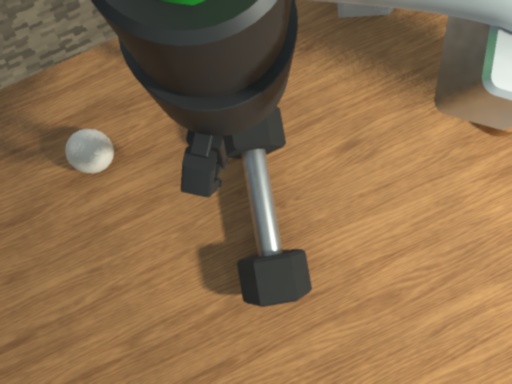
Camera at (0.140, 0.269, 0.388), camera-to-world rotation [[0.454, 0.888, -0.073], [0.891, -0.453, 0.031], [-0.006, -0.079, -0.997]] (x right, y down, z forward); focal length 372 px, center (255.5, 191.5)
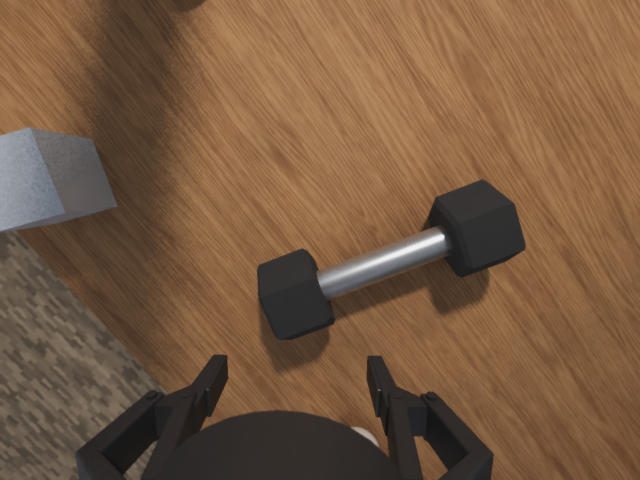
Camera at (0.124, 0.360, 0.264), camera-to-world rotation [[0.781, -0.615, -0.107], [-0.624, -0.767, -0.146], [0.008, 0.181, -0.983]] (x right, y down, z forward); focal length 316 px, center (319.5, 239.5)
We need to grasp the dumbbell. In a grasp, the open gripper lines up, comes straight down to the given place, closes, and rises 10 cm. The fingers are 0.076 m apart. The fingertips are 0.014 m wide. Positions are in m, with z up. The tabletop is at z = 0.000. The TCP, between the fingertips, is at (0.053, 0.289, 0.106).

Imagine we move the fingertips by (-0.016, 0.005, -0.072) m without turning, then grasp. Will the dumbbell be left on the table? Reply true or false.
true

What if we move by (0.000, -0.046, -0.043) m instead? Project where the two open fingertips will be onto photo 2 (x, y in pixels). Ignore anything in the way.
(288, 377) and (396, 378)
